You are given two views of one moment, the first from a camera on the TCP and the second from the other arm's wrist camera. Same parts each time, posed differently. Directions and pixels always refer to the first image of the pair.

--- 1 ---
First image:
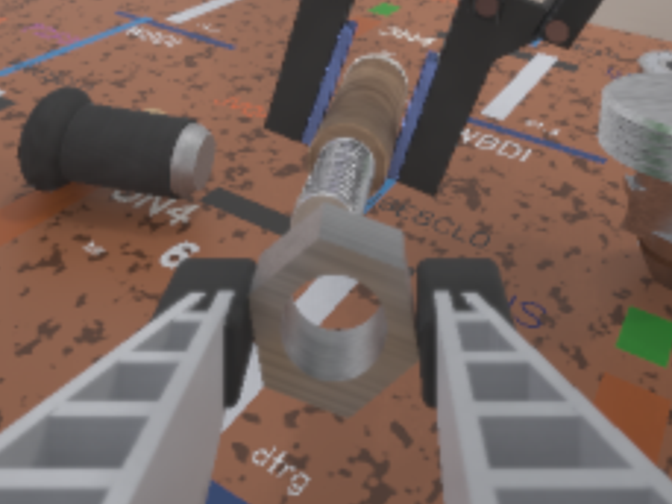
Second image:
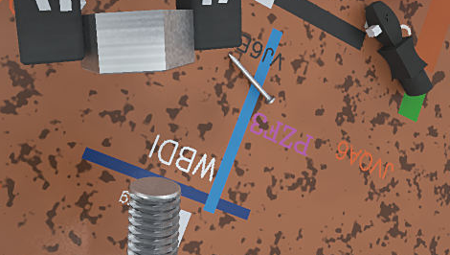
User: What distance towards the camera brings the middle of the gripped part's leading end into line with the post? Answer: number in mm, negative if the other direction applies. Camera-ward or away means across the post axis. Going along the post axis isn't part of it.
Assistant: -8.6

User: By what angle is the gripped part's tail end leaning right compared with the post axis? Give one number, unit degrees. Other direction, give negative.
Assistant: 6

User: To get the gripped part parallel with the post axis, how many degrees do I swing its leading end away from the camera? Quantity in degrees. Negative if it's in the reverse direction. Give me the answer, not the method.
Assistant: -4

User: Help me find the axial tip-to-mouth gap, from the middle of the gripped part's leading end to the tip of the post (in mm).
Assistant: 27.2

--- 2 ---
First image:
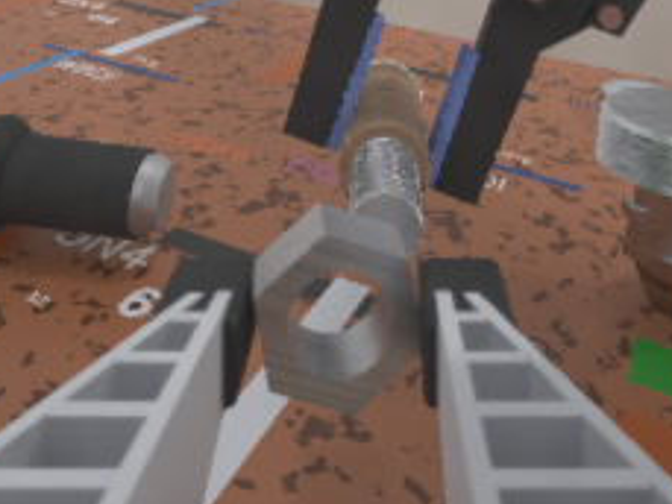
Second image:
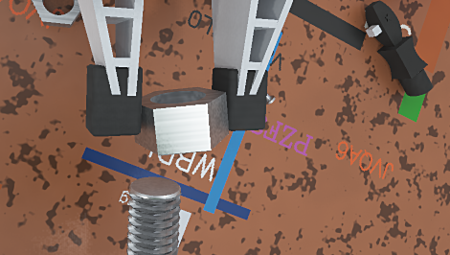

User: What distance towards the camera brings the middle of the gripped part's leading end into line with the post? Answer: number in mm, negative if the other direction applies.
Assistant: 3.1

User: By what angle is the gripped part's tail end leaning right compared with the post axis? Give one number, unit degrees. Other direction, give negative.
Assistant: 9

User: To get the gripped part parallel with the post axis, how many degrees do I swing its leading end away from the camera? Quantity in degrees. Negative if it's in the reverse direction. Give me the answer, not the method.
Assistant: -1

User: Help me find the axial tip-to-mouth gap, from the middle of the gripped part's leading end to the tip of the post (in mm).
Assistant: 9.7
